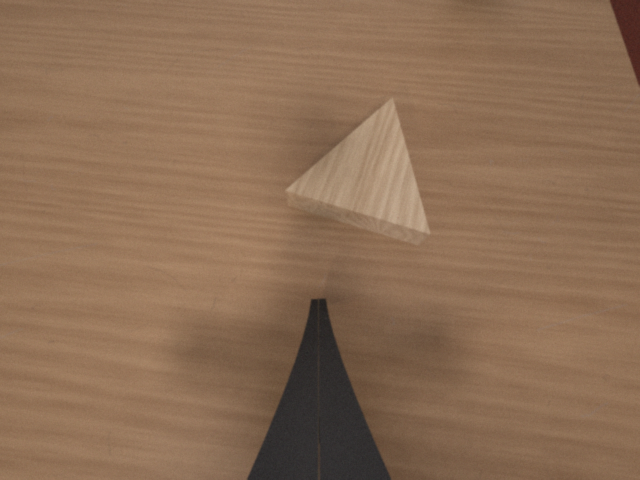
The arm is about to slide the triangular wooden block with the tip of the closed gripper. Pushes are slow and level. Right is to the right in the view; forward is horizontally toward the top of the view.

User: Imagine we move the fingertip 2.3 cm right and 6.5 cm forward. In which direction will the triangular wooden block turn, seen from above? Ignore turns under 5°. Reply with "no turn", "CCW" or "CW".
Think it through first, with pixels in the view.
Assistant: The push goes from (318, 306) to (361, 185).
In the view, it goes mostly up.
The center of mass is at (366, 178).
The push's line passes through the center of mass.
Pushing up, through the center of mass, slides it with almost no turn.
Answer: no turn

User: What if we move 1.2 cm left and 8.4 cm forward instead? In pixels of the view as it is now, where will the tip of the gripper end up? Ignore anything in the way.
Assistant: (296, 155)

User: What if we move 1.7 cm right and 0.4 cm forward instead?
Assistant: (354, 298)

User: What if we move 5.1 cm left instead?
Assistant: (210, 306)

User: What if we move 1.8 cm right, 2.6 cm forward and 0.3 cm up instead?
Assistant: (355, 253)
